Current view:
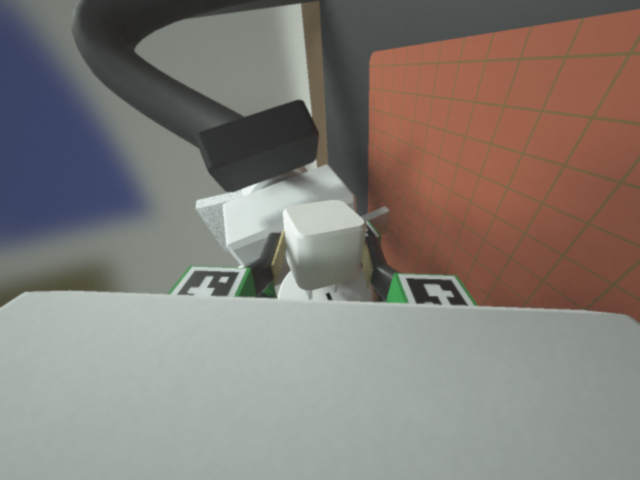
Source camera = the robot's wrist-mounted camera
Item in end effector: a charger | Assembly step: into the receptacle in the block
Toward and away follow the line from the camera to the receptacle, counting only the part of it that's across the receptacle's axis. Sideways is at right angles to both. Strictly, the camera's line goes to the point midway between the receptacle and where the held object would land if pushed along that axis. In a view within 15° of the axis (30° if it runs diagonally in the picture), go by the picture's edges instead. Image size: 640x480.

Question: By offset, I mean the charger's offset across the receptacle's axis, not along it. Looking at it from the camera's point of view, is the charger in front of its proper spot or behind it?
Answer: behind
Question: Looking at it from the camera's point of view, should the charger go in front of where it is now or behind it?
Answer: front
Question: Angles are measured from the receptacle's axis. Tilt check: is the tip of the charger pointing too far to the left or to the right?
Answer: left
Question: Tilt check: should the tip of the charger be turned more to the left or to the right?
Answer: right
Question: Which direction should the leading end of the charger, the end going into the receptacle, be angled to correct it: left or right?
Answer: right
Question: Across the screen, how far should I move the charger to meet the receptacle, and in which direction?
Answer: 3.6 mm to the left
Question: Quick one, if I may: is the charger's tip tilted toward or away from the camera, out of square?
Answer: Toward
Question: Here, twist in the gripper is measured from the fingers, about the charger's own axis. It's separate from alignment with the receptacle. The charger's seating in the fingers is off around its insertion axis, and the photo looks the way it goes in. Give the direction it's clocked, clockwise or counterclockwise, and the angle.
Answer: counterclockwise, 23°
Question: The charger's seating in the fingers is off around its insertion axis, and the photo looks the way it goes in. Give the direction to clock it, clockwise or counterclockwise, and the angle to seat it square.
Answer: clockwise, 23°
